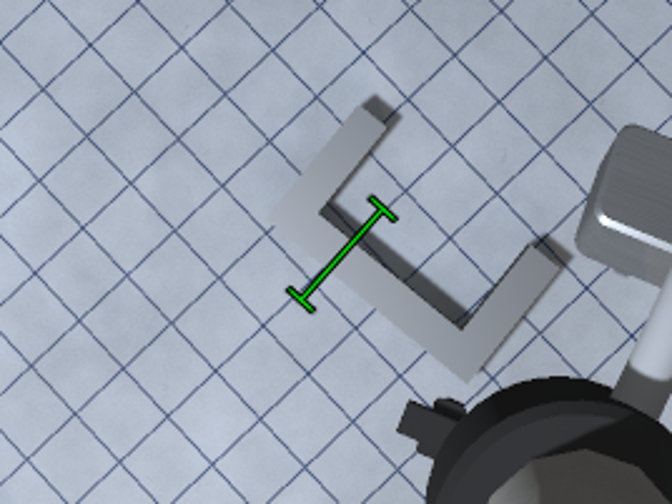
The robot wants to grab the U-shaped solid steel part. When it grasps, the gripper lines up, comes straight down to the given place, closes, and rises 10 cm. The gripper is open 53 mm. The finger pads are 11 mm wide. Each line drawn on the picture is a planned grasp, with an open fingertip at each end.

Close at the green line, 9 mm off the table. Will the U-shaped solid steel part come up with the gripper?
Yes.
